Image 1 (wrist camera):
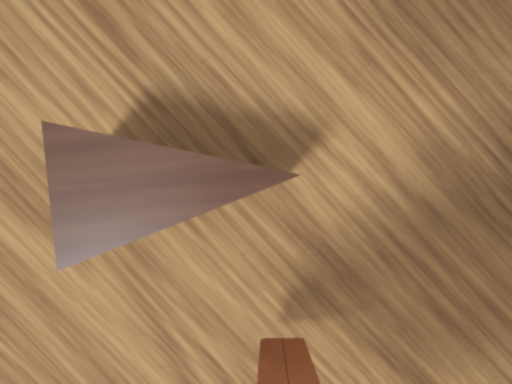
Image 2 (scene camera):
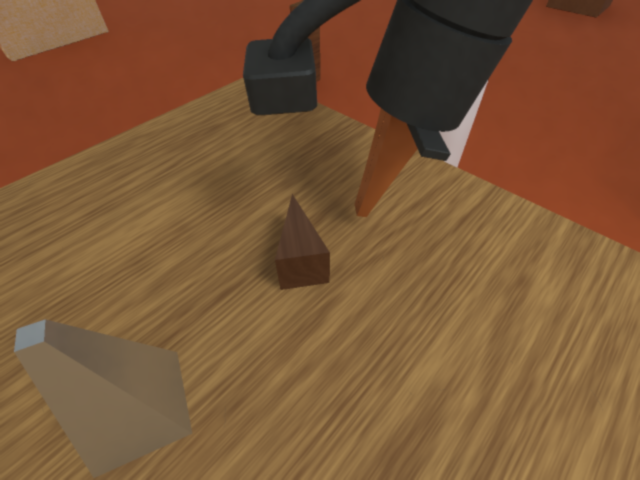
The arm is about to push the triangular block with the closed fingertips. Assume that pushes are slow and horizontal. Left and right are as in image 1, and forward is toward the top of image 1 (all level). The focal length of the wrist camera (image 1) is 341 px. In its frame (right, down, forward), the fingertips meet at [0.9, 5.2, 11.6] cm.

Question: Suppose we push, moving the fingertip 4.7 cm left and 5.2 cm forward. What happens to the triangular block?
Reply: It slides, and turns clockwise by about 20° (seen from above).
